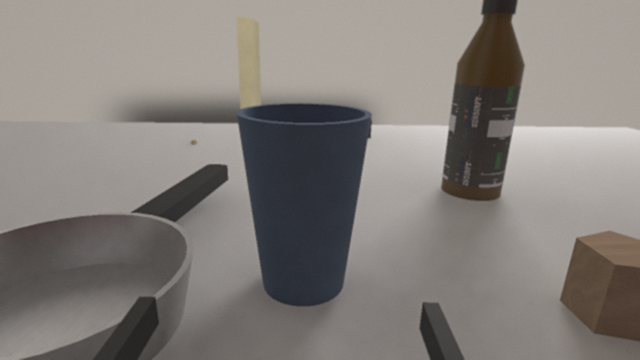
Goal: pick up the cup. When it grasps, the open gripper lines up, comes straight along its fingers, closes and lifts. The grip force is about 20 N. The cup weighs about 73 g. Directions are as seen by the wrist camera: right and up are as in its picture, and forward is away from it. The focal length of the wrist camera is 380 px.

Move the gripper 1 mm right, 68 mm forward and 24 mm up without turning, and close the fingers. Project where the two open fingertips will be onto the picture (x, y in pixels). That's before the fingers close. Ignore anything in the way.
(214, 221) and (388, 225)

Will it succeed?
No

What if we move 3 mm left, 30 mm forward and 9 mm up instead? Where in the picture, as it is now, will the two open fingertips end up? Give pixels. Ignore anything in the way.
(180, 264) and (395, 268)

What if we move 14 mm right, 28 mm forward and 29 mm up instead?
(217, 219) and (434, 223)

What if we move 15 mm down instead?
(159, 349) and (419, 354)

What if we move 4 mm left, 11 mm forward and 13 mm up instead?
(161, 264) and (403, 269)
